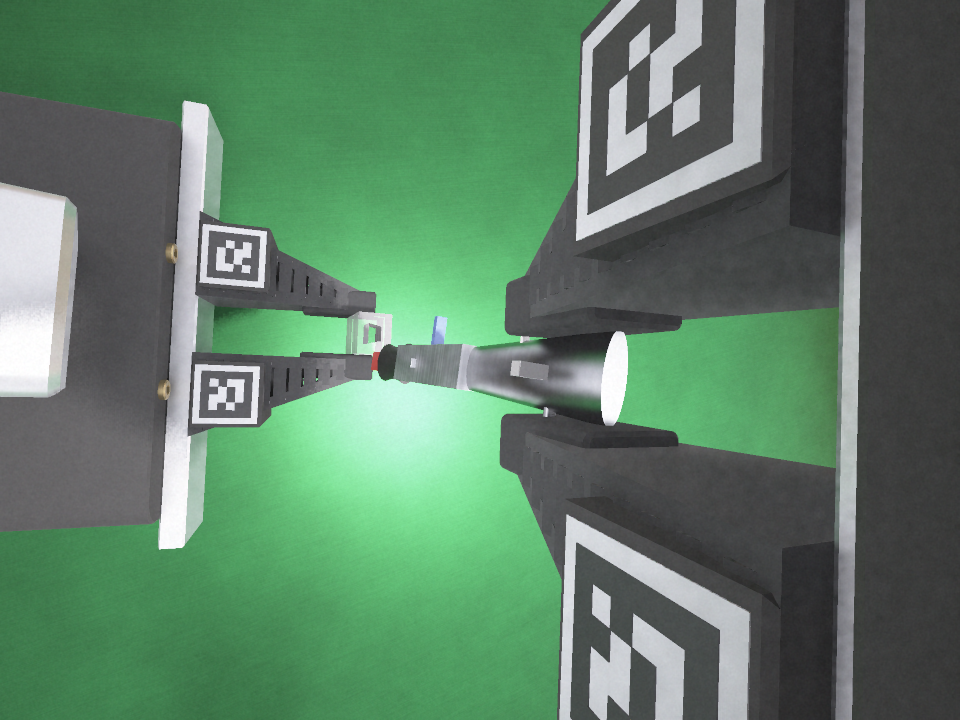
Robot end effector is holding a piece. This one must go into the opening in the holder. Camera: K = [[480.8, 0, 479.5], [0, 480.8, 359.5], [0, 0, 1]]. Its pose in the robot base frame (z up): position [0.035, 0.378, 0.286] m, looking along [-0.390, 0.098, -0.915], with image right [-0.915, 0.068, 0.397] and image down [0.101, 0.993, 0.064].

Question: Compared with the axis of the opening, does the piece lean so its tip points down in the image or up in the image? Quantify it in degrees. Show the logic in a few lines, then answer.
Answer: Tip at (377, 361)
50 mm back along its center line: (467, 368)
If it were straight, that would be at (436, 361)
The difference has a component of 6.8 px down in the image
At about 5.8 px/mm, that's 6.8 / 5.8 = 1.2 mm
Its rear end leans asin(1.2 / 50) = 1° that way, so its tip points up in the image
Final answer: 1° up
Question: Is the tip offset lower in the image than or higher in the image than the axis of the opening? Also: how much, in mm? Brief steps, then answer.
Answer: Tip at (377, 361), opening at (374, 333)
Gap along the axis ≈ 5.4 mm
Pushed straight in, it lands at (373, 361)
Its miss has a component of 28.1 px down in the image
Scale that way ≈ 3.63 px/mm
Offset = 28.1 / 3.63 = 7.7 mm
Final answer: 7.7 mm lower
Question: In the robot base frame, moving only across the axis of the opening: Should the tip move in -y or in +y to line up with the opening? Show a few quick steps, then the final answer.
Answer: Move right ≈ 0.5 mm, along [-0.99, 0.10, 0.00]
Move down in the image ≈ -7.7 mm, along [0.10, 0.99, 0.07]
y: 0.5 × 0.1 + -7.7 × 0.99 = -7.6 mm
Final answer: -y
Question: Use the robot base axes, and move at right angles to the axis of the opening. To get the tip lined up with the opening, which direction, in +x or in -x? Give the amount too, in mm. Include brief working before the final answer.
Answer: Move right ≈ 0.5 mm, along [-0.99, 0.10, 0.00]
Move down in the image ≈ -7.7 mm, along [0.10, 0.99, 0.07]
x: 0.5 × -0.99 + -7.7 × 0.1 = -1.3 mm
Final answer: 1.3 mm -x
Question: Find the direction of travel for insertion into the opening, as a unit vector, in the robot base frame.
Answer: [0.01, 0.07, -1.00]
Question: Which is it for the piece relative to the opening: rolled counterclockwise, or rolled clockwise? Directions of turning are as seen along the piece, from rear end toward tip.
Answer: Clockwise
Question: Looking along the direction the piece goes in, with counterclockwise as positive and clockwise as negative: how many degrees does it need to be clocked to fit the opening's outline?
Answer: 5°
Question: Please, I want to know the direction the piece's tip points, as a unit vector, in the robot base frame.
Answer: [0.12, 0.03, -0.99]
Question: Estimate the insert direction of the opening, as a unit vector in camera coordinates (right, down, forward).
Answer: [-0.40, 0.00, 0.92]
